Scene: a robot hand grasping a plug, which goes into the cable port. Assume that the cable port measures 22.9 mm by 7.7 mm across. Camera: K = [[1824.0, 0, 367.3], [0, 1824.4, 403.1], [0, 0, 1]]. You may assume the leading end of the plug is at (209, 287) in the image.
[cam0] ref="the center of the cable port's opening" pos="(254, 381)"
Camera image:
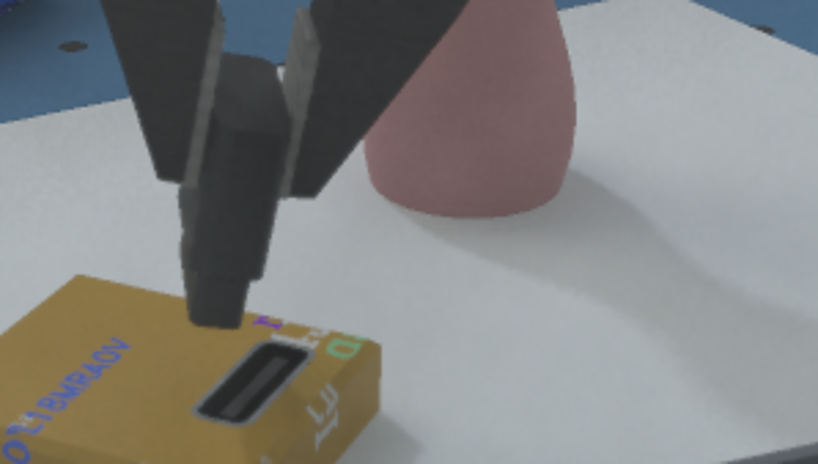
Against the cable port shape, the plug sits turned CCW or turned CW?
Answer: CCW

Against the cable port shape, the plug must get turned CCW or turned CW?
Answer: CW

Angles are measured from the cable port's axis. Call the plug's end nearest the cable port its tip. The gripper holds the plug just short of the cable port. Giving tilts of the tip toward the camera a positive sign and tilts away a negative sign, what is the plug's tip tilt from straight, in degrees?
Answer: -2.4°

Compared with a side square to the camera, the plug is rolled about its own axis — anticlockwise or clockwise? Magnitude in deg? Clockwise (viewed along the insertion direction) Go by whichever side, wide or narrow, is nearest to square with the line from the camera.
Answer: 10.0° anticlockwise

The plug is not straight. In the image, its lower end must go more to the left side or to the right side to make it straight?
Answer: right

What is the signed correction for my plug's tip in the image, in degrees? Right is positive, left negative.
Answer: 11.1°

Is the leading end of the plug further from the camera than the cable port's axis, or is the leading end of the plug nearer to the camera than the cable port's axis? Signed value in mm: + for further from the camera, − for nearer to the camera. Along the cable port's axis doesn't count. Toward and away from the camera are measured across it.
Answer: 3.2

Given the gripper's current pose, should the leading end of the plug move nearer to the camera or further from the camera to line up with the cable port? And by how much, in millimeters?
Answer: 3.2 mm nearer

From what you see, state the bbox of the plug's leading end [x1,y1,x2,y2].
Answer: [179, 247, 240, 330]

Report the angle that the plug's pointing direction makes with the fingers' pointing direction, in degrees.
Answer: 0.0

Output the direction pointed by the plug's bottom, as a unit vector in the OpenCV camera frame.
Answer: [-0.21, 0.82, 0.53]

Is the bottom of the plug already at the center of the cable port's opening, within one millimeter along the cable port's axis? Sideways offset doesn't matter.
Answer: No

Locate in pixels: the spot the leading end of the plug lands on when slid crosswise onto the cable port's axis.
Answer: (253, 297)

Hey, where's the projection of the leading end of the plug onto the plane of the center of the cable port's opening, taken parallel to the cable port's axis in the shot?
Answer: (211, 371)

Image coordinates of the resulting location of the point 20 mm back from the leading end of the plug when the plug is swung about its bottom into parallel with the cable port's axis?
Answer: (204, 156)
